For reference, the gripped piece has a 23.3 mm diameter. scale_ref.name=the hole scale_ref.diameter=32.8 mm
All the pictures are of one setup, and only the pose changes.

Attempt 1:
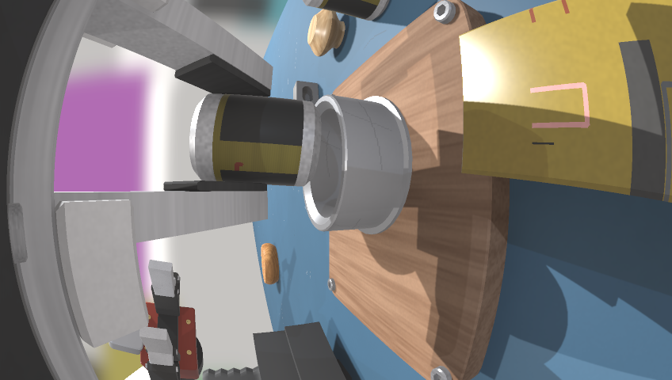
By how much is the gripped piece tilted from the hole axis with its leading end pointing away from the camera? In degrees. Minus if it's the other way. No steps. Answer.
-6
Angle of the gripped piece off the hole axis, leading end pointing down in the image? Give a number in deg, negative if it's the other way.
2
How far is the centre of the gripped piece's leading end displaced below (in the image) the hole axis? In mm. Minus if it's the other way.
-5.1
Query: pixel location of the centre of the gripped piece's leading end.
[313, 144]
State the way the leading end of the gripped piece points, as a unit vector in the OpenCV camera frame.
[0.96, 0.05, 0.29]

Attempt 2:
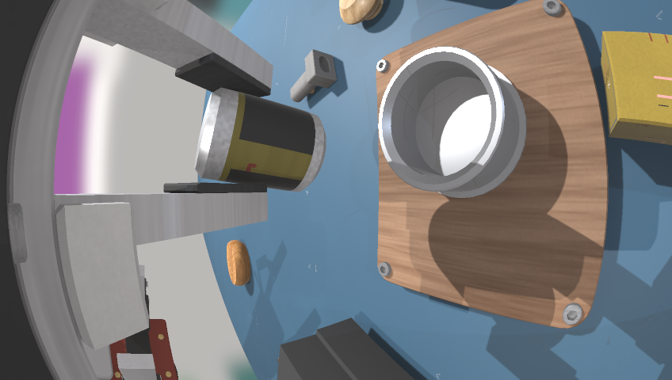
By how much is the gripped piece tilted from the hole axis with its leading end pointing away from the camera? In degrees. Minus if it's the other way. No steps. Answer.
-3
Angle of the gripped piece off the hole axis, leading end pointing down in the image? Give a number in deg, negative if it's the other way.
7
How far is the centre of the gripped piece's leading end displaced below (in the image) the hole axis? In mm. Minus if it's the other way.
17.4
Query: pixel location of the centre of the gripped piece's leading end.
[308, 153]
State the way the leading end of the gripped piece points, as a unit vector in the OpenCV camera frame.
[0.81, 0.13, 0.57]

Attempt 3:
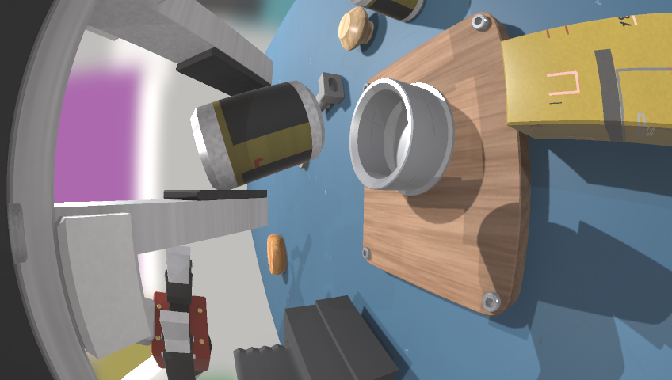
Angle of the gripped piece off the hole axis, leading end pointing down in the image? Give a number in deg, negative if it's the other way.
-20
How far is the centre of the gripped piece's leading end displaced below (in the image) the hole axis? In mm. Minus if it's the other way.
-2.0
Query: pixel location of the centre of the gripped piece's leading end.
[308, 118]
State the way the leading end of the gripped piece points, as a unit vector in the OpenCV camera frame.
[0.86, -0.35, 0.37]

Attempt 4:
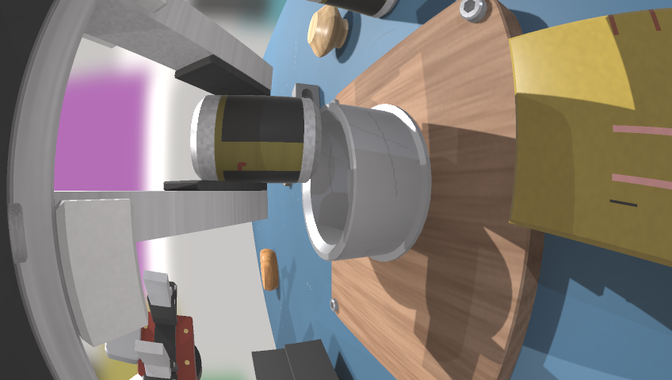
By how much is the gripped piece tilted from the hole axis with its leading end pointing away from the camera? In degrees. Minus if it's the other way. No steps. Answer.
-4
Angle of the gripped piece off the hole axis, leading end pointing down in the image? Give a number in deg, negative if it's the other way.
-1
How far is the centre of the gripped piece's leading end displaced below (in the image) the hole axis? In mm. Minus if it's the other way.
-10.9
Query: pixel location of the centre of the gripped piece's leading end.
[313, 140]
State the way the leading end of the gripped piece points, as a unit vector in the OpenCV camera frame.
[0.95, 0.00, 0.31]

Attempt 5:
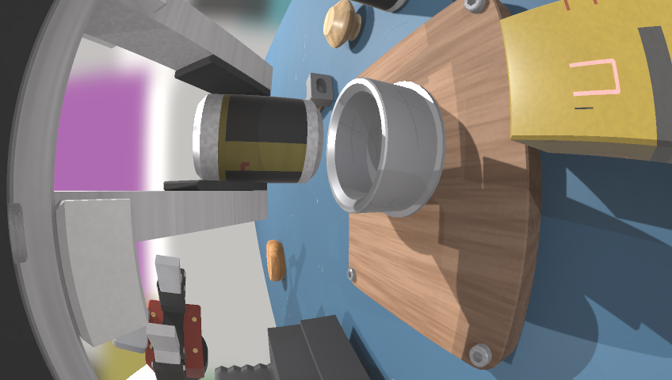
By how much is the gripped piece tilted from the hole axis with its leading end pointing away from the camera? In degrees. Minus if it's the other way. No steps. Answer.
0
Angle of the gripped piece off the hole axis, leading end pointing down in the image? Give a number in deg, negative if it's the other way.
0
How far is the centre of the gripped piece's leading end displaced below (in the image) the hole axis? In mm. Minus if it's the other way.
0.0
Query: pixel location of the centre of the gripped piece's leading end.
[312, 142]
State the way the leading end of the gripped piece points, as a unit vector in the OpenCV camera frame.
[0.93, 0.00, 0.37]

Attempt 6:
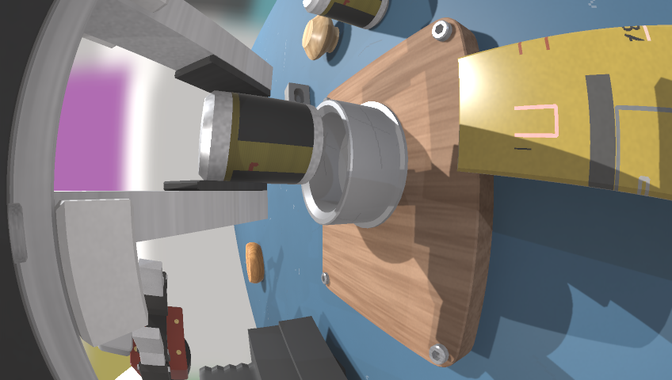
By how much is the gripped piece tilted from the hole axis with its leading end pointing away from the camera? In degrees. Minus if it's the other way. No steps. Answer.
6
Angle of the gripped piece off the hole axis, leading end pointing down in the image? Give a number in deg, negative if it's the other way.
1
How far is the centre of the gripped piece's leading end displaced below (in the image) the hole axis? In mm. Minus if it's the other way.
-4.9
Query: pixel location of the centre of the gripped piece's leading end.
[309, 145]
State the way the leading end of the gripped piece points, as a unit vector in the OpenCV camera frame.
[0.84, 0.01, 0.55]

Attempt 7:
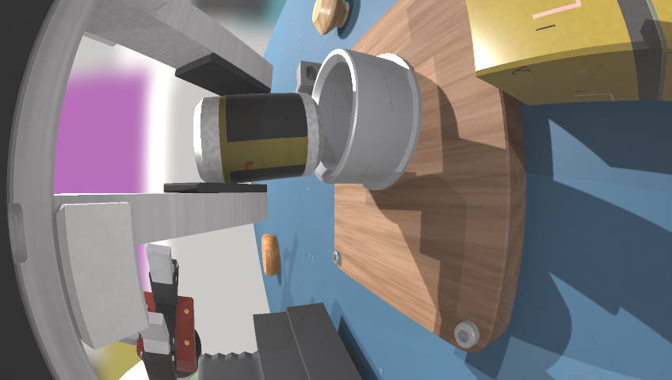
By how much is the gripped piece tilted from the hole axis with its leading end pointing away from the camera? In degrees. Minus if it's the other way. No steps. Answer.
2
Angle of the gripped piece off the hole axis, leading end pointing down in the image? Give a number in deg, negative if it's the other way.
-6
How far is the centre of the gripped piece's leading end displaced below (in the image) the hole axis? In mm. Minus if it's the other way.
6.0
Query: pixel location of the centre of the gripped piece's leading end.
[312, 134]
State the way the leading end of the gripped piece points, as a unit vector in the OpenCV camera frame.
[0.92, -0.11, 0.37]
